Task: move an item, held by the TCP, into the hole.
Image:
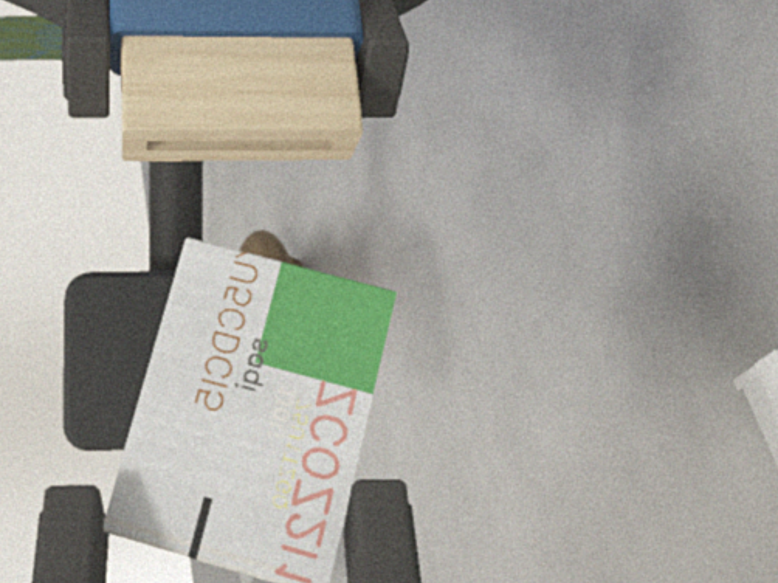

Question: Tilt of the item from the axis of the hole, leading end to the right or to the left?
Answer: Right

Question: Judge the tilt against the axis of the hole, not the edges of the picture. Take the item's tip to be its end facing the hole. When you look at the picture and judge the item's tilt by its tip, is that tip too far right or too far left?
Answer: The tip is too far right.

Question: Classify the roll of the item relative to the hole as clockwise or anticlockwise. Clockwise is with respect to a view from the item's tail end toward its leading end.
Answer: Anticlockwise

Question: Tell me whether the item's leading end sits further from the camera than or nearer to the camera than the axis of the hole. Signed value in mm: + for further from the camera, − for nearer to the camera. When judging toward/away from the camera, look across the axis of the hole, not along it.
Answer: -14

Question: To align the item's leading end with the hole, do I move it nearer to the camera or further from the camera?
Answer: Further

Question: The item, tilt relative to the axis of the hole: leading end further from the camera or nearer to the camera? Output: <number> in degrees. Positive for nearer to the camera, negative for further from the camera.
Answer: 10

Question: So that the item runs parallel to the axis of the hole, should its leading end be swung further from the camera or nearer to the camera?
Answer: Further
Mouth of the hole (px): (241, 145)
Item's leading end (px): (290, 265)
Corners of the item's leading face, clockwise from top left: (186, 237), (397, 291), (395, 294), (188, 240)
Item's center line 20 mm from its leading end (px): (243, 446)
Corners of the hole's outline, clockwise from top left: (146, 141), (335, 140), (331, 149), (146, 150)
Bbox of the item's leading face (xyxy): [186, 237, 397, 294]
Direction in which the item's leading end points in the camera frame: [0.26, -0.93, 0.27]
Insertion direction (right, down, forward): [-0.06, -0.89, 0.45]

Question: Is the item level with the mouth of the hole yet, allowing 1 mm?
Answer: No
